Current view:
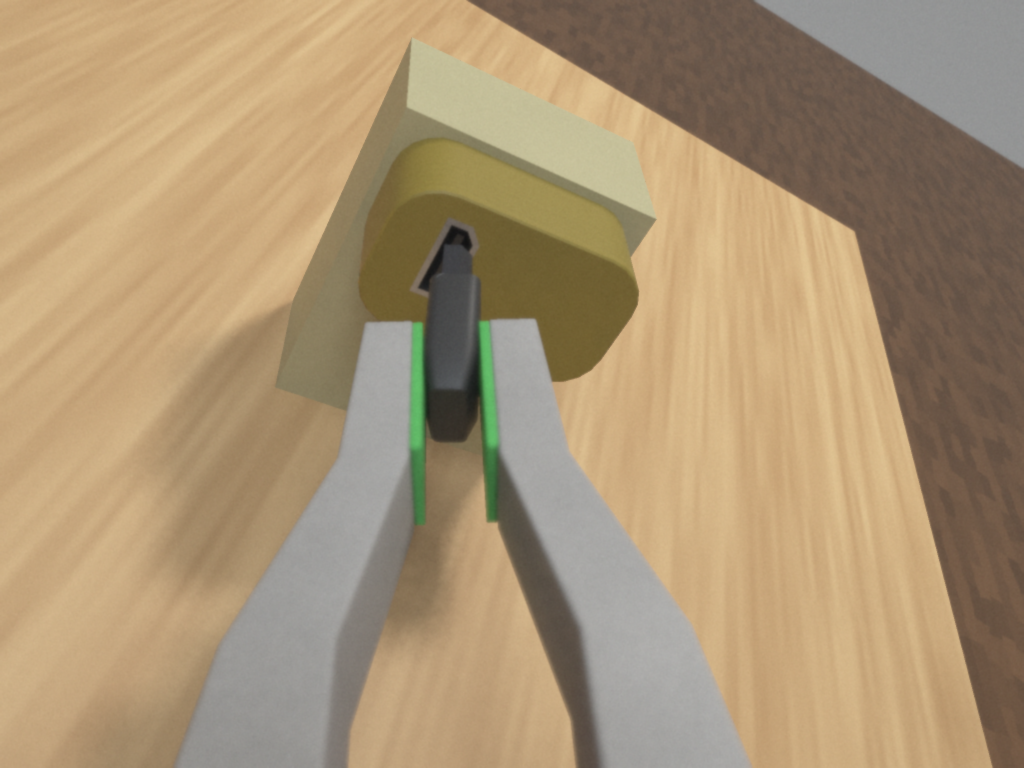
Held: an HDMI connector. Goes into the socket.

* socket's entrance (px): (447, 262)
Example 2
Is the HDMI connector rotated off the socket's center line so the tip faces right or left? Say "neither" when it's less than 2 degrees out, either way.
right
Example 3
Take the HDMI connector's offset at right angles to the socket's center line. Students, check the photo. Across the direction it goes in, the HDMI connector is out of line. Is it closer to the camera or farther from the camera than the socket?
Closer
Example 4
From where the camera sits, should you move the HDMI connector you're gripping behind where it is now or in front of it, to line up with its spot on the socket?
Behind
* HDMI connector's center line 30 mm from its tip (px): (449, 407)
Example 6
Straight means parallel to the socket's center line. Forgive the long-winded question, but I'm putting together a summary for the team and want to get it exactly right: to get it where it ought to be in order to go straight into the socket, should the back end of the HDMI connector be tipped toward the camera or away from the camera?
Toward
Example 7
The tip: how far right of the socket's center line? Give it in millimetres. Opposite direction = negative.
+2.0
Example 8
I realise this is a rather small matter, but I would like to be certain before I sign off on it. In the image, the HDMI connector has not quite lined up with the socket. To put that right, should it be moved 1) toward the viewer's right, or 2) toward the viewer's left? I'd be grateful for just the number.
2
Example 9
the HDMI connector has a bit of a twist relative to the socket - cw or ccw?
ccw
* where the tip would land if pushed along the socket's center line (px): (458, 246)
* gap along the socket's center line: 9.7 mm
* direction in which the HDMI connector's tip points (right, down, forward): [0.01, -0.71, 0.70]
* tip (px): (459, 277)
